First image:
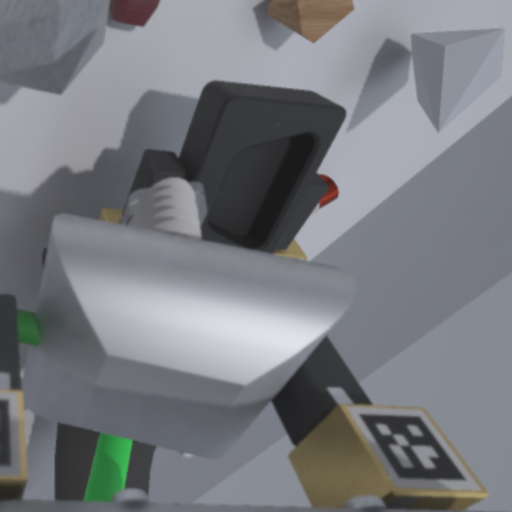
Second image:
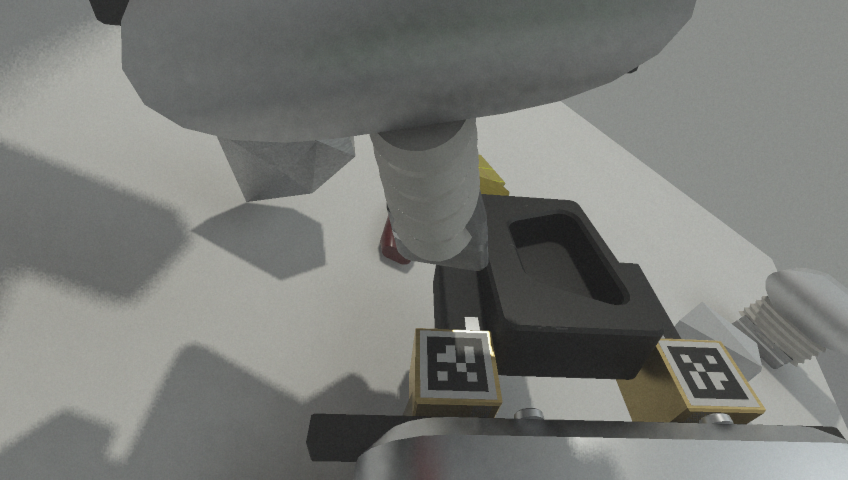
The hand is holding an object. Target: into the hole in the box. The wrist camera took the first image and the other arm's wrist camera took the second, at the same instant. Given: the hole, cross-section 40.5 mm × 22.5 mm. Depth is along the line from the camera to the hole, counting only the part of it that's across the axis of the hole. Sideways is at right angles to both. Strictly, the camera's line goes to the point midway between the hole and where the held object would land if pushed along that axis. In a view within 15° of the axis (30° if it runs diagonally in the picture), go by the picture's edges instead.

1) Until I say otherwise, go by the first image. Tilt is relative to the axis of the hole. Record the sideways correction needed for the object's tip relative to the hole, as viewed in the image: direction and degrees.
Left, 14°

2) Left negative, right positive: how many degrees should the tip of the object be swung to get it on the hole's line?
-14°

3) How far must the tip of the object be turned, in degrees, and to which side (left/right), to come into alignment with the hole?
14 degrees, left

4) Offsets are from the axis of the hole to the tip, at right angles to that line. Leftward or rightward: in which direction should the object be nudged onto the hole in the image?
Rightward
